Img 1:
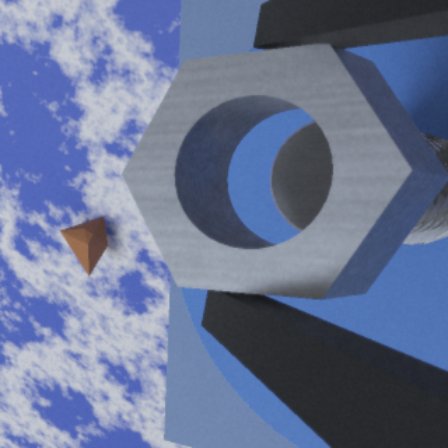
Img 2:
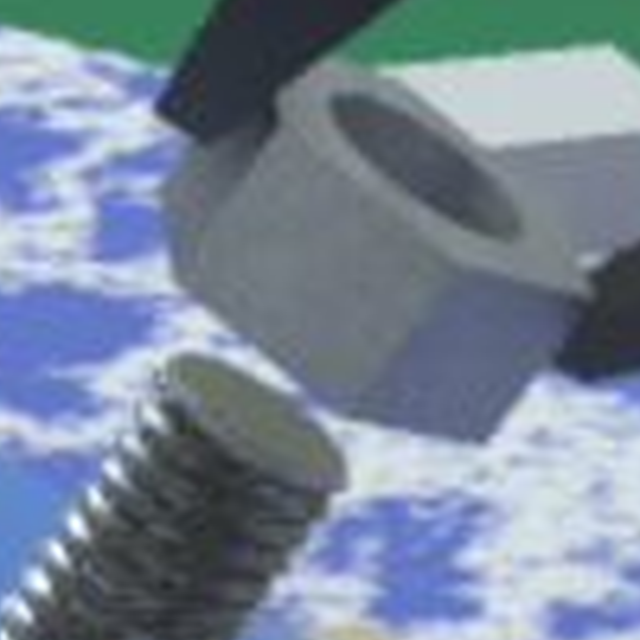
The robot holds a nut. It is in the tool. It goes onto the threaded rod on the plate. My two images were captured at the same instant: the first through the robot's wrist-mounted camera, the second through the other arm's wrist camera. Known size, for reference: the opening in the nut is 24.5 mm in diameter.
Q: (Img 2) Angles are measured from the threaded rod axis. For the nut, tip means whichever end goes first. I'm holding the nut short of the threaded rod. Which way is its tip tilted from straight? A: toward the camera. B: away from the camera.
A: B
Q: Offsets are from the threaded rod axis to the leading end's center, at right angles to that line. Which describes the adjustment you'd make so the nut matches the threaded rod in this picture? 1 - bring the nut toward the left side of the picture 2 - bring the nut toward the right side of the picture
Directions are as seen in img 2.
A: 2
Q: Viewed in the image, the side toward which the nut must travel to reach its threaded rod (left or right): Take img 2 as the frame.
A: Right
